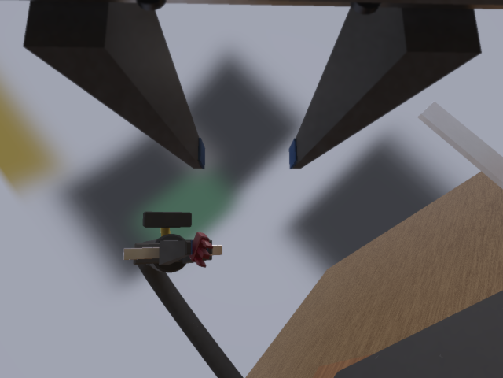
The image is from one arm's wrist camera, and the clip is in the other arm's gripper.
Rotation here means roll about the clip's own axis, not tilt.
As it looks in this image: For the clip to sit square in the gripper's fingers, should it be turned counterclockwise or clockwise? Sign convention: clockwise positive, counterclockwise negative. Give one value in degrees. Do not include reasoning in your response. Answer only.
-16

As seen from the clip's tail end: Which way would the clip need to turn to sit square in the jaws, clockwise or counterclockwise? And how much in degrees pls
16° clockwise
